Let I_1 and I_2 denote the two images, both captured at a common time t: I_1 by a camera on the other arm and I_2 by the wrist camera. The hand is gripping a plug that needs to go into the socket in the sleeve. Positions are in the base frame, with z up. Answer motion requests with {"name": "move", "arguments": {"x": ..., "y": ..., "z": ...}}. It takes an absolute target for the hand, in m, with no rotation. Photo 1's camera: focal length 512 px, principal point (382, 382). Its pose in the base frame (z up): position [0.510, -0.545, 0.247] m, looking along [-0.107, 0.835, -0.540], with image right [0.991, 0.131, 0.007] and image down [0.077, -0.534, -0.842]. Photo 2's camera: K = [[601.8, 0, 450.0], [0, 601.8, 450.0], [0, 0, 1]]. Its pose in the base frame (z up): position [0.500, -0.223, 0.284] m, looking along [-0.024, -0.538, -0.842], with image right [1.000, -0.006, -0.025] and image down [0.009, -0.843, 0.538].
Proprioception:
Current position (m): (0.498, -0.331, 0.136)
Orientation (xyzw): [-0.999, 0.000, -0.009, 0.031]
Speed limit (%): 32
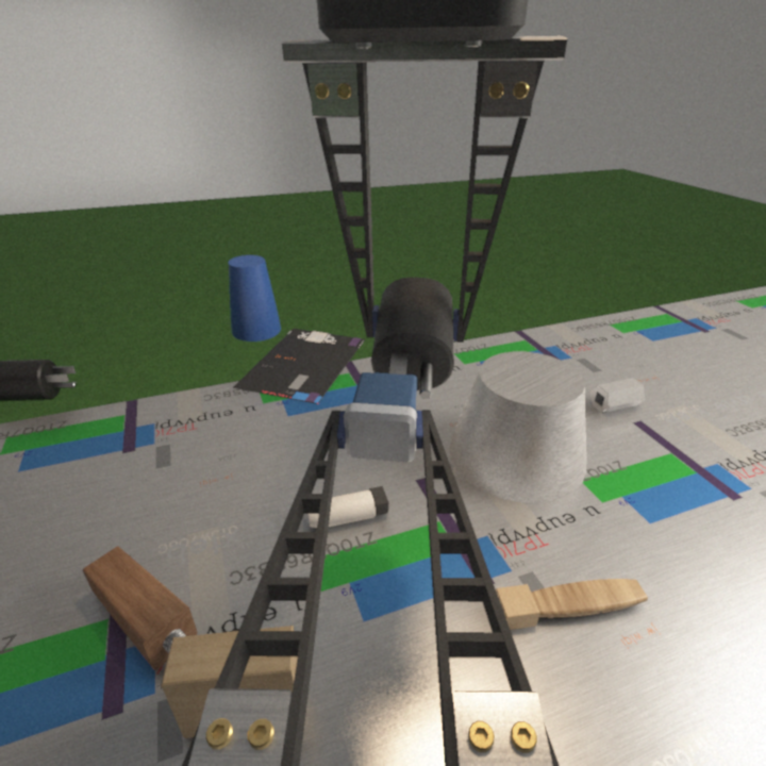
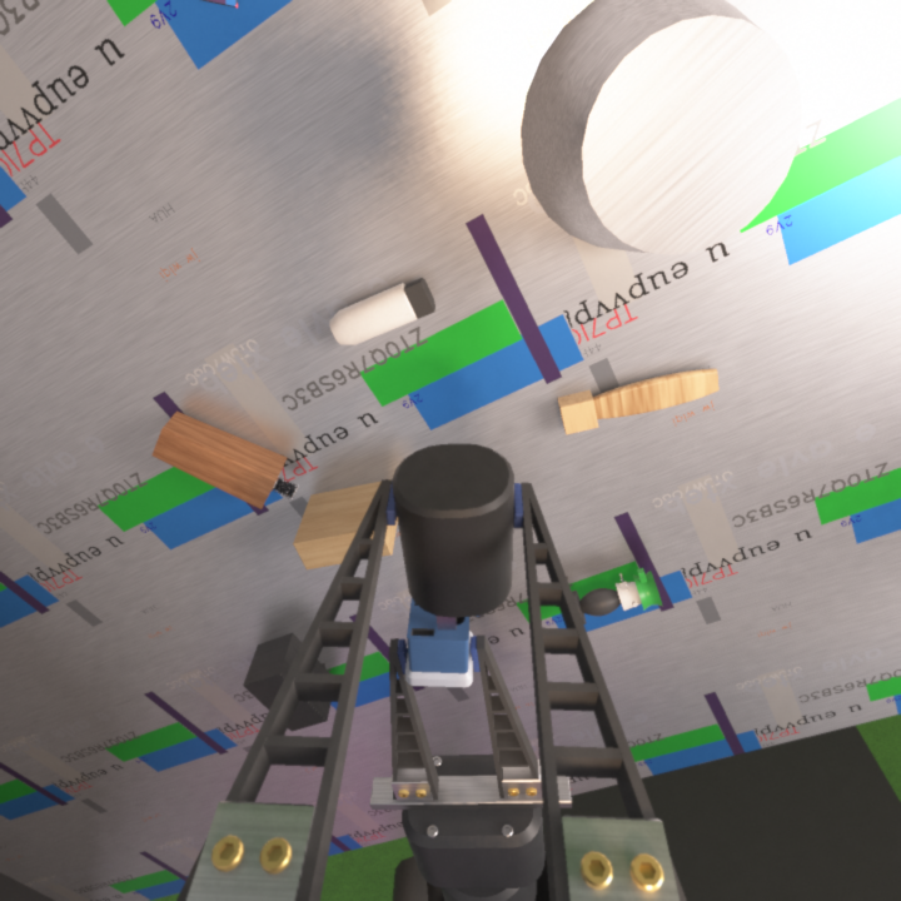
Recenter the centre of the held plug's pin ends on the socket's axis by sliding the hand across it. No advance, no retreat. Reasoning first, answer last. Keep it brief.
Now at (0.498, -0.331, 0.136)
Move by (-0.008, 0.000, 0.001)
x: 0.498 - 0.008 = 0.490
y: -0.331 + 0.000 = -0.331
z: 0.136 + 0.001 = 0.137
Final answer: {"name": "move", "arguments": {"x": 0.490, "y": -0.331, "z": 0.137}}
